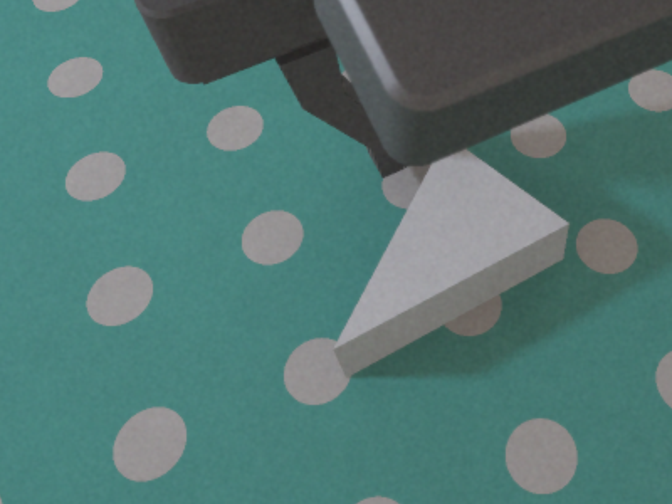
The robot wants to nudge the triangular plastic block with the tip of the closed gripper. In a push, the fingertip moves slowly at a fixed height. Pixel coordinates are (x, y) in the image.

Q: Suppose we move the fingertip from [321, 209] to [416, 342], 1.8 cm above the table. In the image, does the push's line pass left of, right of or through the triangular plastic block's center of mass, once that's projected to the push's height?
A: Left of it

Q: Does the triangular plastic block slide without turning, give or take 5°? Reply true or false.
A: false
